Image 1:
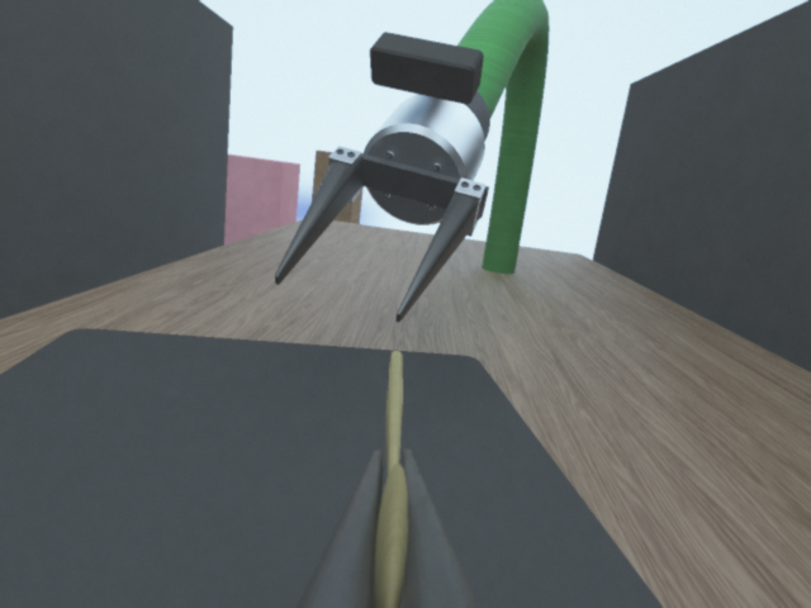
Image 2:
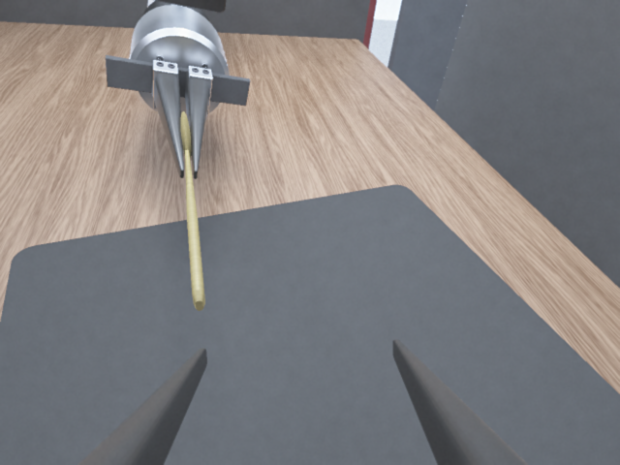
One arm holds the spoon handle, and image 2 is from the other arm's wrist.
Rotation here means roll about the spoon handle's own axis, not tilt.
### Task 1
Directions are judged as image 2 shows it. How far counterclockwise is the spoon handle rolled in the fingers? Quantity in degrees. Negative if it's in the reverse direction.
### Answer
+9
